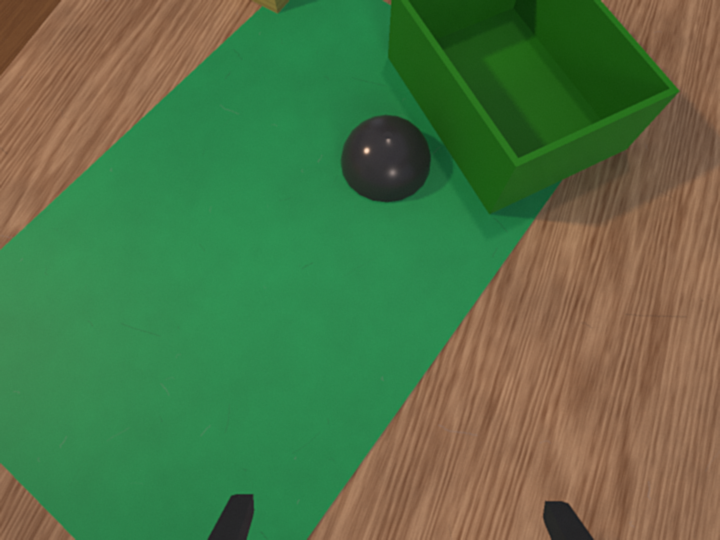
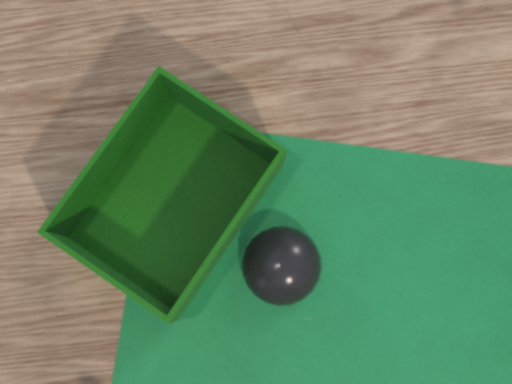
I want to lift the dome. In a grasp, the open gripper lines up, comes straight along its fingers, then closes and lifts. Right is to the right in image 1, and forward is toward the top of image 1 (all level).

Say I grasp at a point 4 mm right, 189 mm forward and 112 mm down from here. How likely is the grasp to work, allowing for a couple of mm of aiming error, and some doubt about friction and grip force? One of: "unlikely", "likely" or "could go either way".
unlikely
